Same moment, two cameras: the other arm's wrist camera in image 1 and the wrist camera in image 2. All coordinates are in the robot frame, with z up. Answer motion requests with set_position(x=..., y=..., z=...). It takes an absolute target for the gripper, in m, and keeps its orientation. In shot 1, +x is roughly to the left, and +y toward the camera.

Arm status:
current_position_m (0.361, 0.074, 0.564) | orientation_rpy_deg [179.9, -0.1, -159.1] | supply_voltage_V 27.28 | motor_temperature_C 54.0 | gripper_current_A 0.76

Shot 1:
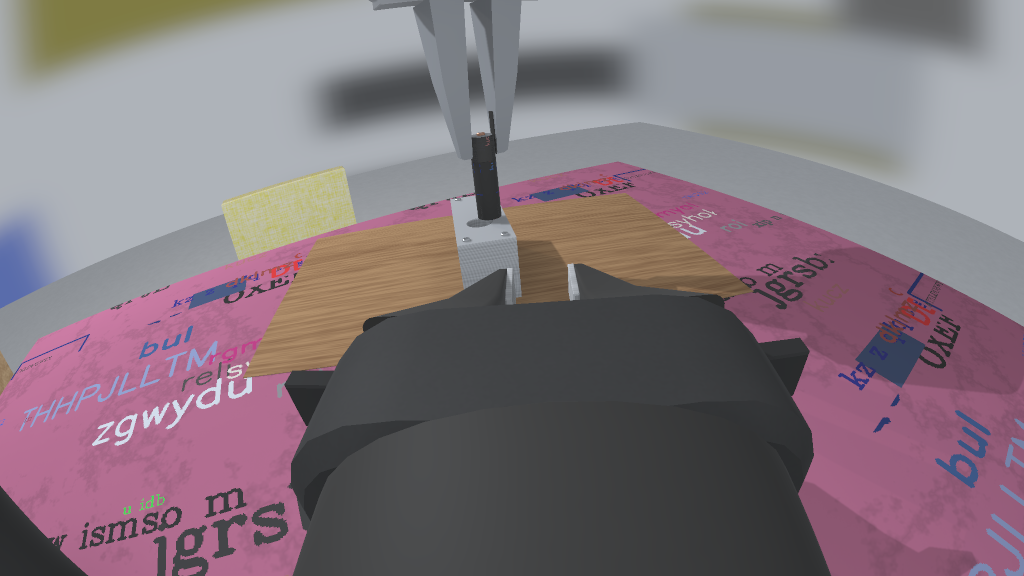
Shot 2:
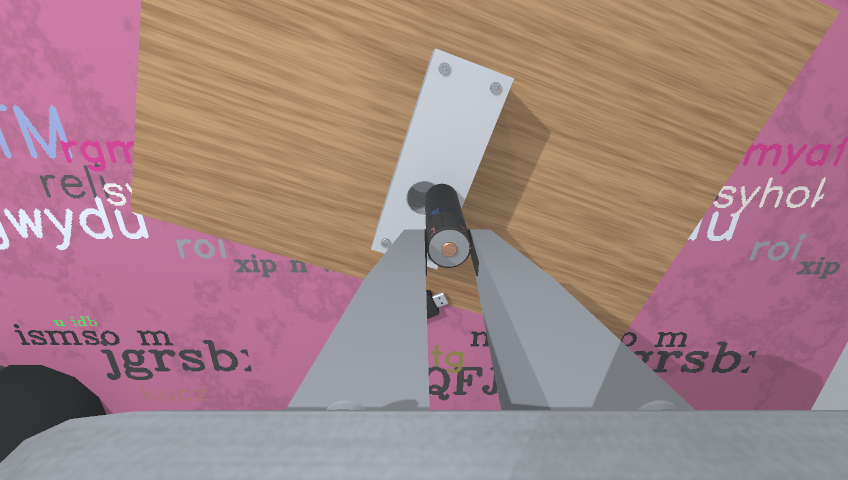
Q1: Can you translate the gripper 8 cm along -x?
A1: set_position(x=0.281, y=0.074, z=0.564)
